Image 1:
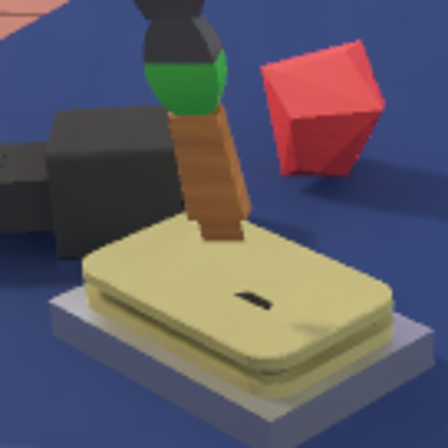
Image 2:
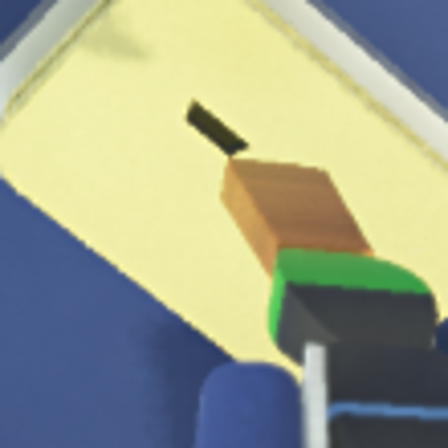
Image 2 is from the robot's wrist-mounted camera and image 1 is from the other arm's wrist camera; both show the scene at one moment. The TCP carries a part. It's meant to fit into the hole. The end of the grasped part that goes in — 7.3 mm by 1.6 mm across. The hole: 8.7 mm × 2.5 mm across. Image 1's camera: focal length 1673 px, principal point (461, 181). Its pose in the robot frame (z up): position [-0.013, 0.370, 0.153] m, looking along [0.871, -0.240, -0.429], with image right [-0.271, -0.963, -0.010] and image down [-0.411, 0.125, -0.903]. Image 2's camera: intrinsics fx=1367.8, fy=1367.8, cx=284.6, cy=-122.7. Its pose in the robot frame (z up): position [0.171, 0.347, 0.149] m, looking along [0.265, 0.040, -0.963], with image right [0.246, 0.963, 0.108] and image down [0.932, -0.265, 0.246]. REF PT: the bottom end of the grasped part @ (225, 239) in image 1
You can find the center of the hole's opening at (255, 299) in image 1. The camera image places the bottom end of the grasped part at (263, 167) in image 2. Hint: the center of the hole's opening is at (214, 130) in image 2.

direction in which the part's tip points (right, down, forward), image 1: [0.11, 0.83, 0.54]
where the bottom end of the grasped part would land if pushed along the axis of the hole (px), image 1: (230, 304)
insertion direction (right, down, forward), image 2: [-0.11, -0.25, 0.96]
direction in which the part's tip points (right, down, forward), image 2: [-0.21, -0.11, 0.97]
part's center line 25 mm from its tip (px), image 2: (324, 268)
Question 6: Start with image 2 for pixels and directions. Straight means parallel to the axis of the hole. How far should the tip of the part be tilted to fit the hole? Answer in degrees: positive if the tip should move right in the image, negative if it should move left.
+7.0°
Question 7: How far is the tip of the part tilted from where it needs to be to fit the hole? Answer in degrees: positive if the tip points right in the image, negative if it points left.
-7.0°
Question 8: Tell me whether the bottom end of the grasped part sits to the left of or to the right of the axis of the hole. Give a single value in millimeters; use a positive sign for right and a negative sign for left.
4
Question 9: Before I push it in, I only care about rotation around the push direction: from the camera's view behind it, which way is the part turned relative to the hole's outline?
Counterclockwise
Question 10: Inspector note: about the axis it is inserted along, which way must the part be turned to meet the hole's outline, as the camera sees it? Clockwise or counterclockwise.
clockwise
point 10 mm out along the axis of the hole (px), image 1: (251, 247)
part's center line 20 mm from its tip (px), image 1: (201, 136)
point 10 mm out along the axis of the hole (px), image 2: (220, 173)
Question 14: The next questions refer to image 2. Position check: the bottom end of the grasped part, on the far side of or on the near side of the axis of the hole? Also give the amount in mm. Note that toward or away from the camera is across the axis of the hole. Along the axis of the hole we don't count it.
1 mm to the near side
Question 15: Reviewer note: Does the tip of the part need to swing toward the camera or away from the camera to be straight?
The tip needs to swing 6.5° toward the camera.
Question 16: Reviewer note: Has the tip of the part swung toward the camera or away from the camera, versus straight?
The tip has swung 6.5° away from the camera.
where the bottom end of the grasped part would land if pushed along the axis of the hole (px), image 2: (252, 115)
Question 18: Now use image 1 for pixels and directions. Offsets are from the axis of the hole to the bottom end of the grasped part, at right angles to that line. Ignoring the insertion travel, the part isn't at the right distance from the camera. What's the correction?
Move it farther from the camera.
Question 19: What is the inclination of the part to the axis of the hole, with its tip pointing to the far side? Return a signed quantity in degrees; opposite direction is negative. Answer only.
6.6
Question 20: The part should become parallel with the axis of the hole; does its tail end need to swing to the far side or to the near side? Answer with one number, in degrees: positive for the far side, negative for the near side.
6.6
